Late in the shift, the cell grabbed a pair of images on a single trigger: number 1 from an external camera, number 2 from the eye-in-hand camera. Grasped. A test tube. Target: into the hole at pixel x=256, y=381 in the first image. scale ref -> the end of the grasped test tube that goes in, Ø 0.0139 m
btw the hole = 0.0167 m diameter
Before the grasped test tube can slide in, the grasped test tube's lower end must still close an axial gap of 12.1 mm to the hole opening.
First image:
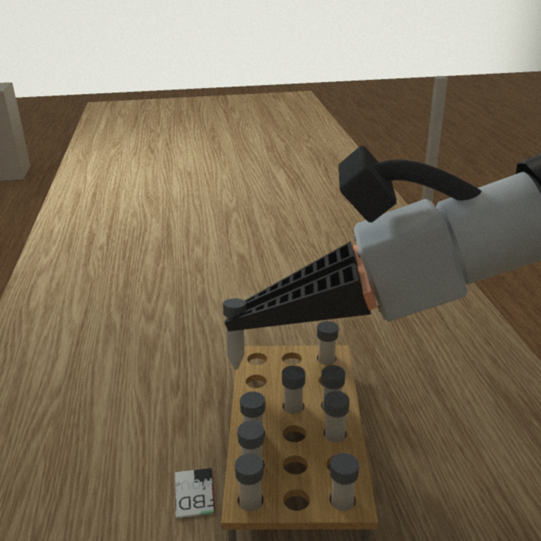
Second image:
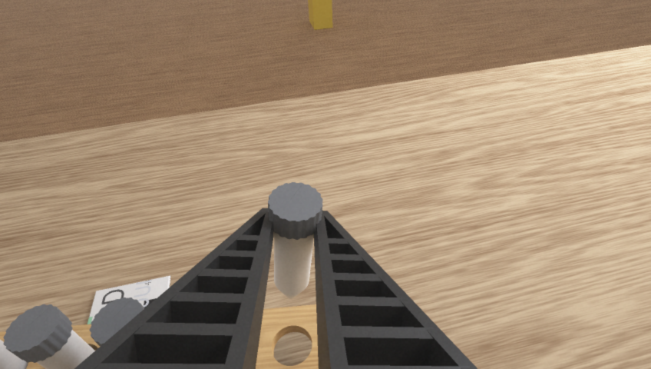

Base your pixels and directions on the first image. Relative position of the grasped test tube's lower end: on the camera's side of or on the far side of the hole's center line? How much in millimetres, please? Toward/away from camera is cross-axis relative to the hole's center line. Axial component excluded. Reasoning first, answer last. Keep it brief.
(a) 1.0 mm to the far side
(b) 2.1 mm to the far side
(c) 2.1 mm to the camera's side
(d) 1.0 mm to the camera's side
The first image: tip at (235, 368), hole at (256, 381)
The second image: tip at (290, 295), hole at (291, 344)
Let g be the gap along the axis, d the offset away from the first image's camera, and s the offset to the right in the first image
s ≈ -15.3 mm
In the first image it looks 10.4 mm out along the axis: 0.77 g + 0.64 d + 0.01 s = 10.4
In the second image it looks 4.4 mm across the axis (right is positive): 0.99 d - 0.15 s = 4.4
Solving: g = 11.9 mm, d = 2.1 mm
So: b
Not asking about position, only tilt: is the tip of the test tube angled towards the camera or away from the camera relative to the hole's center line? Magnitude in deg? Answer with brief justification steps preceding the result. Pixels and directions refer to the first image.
If it were straight, the test tube would be seen about 52° from end-on
It's seen about 59° from end-on
Its top leans 59 - 52 = 7° away from the camera, so its tip points towards the camera
So: 7° towards
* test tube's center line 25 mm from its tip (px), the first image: (235, 340)
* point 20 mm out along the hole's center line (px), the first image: (255, 361)
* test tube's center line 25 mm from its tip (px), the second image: (292, 259)
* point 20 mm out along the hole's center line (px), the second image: (286, 321)
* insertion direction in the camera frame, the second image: [0.04, 0.74, 0.68]
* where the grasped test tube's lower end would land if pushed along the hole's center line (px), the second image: (293, 310)
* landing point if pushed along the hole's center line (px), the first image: (236, 380)
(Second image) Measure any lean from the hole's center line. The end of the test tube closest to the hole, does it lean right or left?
It leans left.
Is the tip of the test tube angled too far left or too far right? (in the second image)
Too far left
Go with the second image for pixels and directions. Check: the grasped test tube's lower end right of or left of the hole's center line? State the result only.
right
